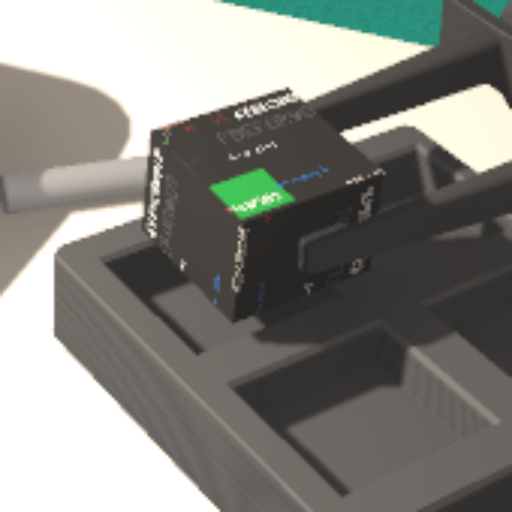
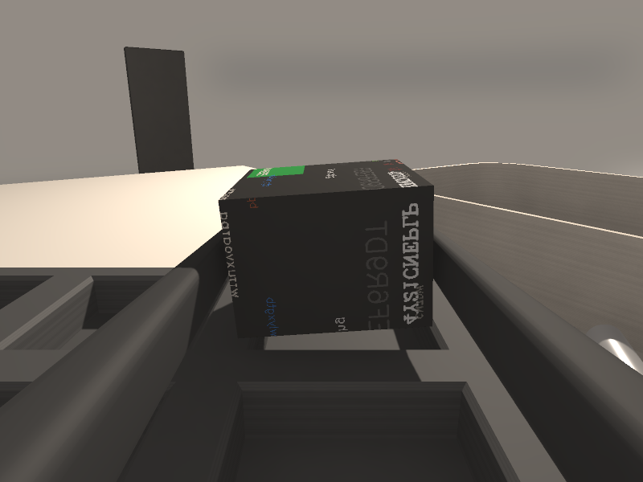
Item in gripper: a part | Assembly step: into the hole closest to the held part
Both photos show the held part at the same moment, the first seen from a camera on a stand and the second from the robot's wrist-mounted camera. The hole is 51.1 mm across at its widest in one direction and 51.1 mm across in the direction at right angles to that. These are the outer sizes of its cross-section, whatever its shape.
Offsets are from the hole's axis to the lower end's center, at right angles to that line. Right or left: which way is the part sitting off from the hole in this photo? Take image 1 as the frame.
right
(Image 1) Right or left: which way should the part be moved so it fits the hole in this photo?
left
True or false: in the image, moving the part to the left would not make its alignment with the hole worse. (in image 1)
True
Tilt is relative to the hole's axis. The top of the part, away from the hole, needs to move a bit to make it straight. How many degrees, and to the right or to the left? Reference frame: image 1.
2.8° to the left
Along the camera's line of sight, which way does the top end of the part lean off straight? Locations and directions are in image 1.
Toward the camera
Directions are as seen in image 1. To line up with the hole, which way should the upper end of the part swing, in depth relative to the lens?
Away from the lens
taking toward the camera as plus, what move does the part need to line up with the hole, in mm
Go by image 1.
+2 mm
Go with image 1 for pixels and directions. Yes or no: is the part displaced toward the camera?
No
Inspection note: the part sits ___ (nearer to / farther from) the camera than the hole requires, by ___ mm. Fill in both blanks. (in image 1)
Farther from, 2 mm
